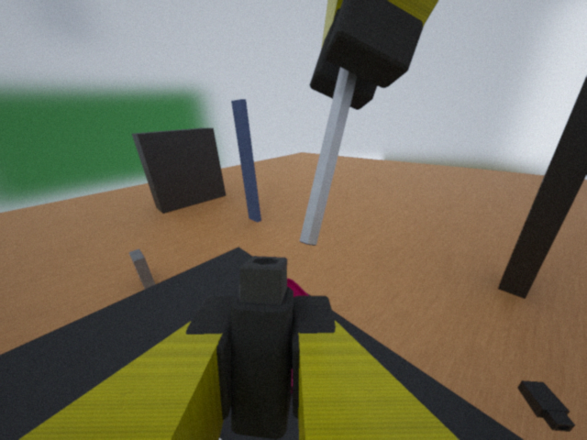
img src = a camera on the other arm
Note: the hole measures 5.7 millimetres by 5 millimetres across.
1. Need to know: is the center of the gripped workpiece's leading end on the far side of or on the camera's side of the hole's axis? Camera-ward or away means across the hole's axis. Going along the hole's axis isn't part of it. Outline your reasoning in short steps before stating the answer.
Tip at (307, 243), hole at (265, 261)
Gap along the axis ≈ 1.9 mm
Pushed straight in, it lands at (307, 250)
Its miss has a component of 10.8 px away from the camera
Scale that way ≈ 1.0 px/mm
Offset = 10.8 / 1.0 = 10.8 mm
So: Far side
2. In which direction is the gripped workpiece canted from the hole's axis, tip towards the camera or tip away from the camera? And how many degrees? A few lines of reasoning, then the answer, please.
If it were straight, the gripped workpiece would be seen about 80° from end-on
It's seen about 80° from end-on
Its tail end leans 80 - 80 = 0°
So: 0 deg
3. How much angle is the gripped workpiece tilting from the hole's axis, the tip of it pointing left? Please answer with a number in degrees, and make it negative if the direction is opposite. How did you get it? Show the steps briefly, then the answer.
Tip at (307, 243)
30 mm back along its center line: (336, 123)
If it were straight, that would be at (311, 121)
The difference has a component of 25.1 px right
At about 4.12 px/mm, that's 25.1 / 4.12 = 6.1 mm
Its tail end leans asin(6.1 / 30) = 12° that way, so its tip points left
So: 12
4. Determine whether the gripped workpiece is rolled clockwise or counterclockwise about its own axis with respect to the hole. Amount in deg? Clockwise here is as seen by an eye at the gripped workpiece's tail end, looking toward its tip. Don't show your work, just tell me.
0 deg
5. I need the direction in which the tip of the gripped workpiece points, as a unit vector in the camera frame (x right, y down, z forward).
[-0.22, 0.97, 0.08]
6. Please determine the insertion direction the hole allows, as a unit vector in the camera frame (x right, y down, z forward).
[-0.02, 1.00, 0.07]
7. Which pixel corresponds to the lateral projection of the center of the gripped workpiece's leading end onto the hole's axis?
(265, 251)
